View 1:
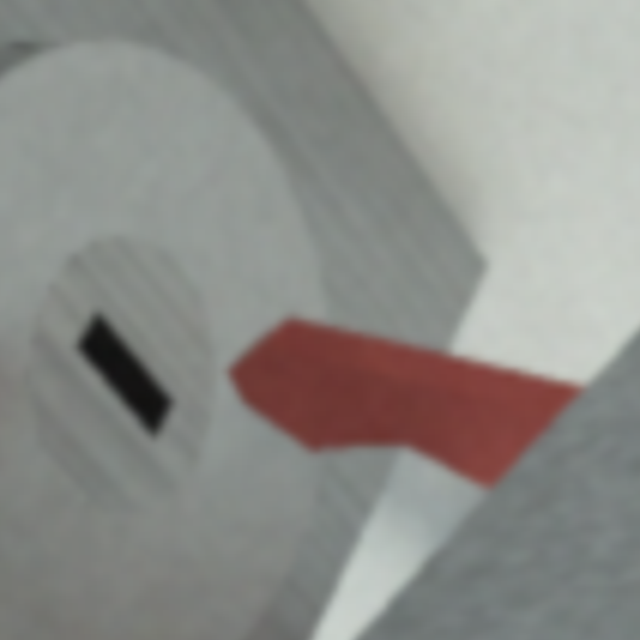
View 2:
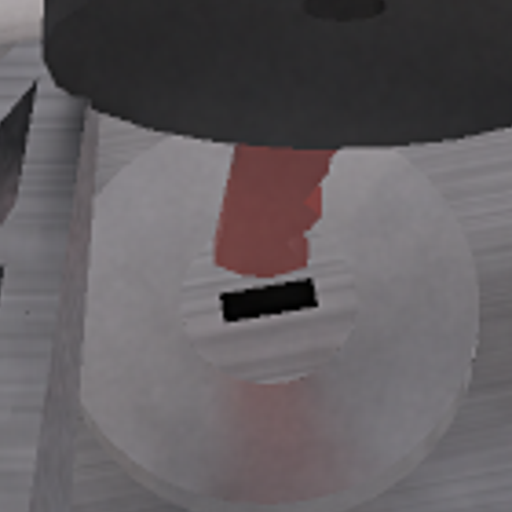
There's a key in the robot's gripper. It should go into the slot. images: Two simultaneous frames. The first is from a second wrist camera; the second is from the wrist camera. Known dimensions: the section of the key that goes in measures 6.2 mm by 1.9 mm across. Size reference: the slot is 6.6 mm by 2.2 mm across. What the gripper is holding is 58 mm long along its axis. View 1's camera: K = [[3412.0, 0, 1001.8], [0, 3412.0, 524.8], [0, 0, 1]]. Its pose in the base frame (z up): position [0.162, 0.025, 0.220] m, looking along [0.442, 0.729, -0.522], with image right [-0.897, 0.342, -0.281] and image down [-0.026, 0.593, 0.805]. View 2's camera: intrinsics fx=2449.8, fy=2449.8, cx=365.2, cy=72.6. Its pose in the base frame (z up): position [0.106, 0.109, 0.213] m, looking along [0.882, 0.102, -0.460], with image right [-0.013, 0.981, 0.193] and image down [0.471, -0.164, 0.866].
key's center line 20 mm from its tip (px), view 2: [284, 176]
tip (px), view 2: [258, 263]
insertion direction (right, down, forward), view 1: [-0.90, -0.03, 0.44]
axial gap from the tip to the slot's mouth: 7 mm
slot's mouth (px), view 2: [268, 300]
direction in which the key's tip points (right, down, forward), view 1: [-0.86, -0.21, 0.47]
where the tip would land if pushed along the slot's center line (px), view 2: [261, 305]
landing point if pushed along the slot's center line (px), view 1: [116, 371]

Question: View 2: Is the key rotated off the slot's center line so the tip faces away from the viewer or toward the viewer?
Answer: away

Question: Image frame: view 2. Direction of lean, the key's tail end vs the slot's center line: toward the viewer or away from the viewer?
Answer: toward
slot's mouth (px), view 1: [125, 375]
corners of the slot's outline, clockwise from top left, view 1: [95, 307], [174, 401], [153, 441], [73, 348]
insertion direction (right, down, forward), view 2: [-0.01, 0.47, 0.88]

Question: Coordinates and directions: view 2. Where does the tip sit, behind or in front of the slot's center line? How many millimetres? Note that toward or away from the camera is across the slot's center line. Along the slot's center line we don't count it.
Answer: 0 mm
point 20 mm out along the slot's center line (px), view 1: [505, 378]
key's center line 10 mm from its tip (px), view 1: [429, 417]
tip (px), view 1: [247, 372]

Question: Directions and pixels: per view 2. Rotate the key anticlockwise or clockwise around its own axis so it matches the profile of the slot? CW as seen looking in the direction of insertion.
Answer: anticlockwise
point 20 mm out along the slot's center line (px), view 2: [261, 174]
